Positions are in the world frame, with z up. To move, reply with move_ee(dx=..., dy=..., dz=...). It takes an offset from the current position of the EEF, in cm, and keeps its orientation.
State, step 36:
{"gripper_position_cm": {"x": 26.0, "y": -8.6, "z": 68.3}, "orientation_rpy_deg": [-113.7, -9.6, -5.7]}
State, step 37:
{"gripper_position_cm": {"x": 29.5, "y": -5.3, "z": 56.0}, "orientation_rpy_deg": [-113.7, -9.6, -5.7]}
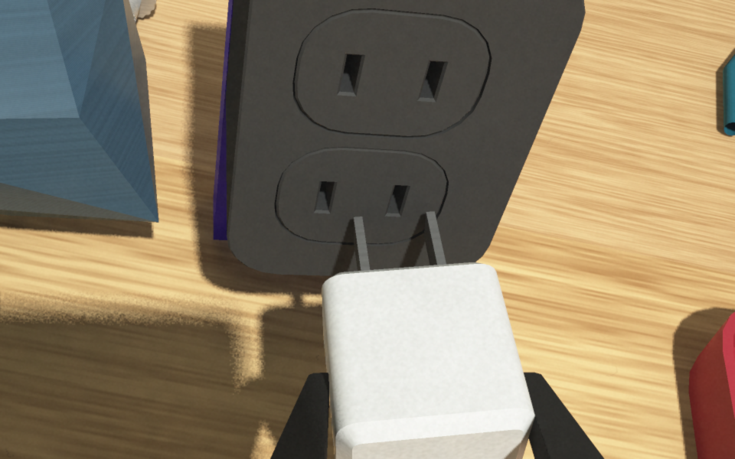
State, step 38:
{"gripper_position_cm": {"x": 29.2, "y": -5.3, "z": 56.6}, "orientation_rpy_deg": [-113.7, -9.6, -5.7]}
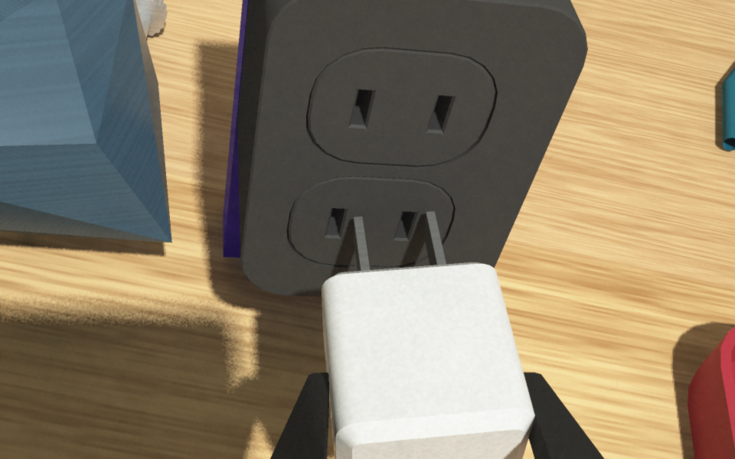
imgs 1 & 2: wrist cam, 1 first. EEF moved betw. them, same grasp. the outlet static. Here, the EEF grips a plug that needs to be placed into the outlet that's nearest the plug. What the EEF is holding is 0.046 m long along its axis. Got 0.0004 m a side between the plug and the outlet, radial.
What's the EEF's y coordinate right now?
-5.3
